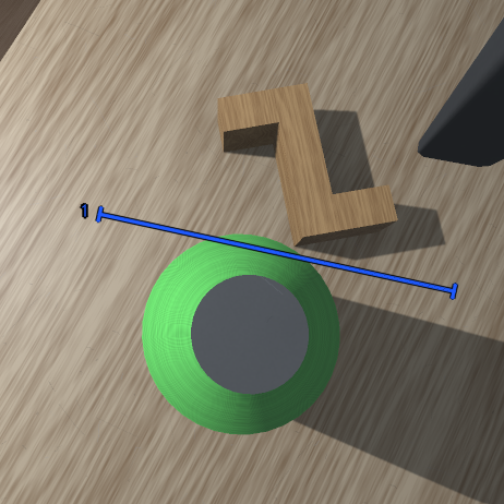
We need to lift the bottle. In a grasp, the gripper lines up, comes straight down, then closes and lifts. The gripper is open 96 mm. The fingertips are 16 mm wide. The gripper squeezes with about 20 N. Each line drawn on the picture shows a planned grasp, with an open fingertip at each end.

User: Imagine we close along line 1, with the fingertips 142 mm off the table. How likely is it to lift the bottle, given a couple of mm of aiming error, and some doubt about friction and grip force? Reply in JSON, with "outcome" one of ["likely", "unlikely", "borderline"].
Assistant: {"outcome": "unlikely"}
